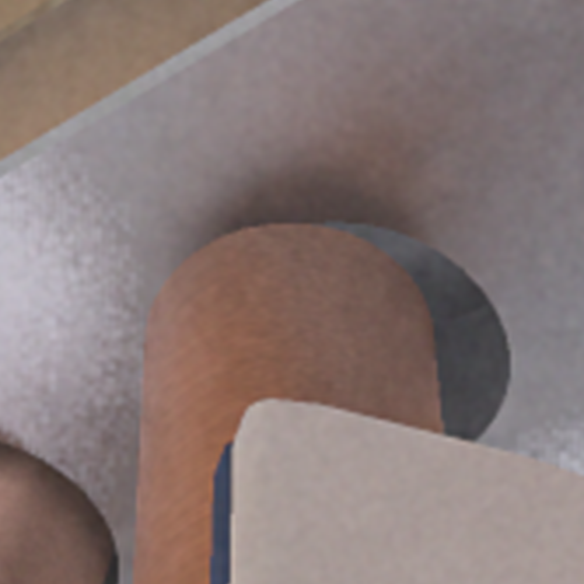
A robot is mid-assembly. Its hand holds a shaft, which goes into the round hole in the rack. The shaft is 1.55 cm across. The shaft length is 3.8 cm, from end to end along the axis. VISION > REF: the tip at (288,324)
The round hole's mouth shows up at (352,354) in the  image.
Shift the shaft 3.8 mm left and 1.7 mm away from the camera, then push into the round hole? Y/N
No. That move goes the wrong way. Tilt the shaft's rear end 10° left and 4° away from the camera, pivoting on its tip. Move the shaft 3.8 mm right and 1.7 mm away from the camera. Then guide it straight in.
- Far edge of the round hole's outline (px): (319,470)
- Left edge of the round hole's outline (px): (200,312)
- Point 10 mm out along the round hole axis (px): (323,467)
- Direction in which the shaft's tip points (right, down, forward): [-0.01, -0.58, 0.82]
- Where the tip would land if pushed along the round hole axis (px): (292,312)
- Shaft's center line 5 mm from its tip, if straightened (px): (272,380)
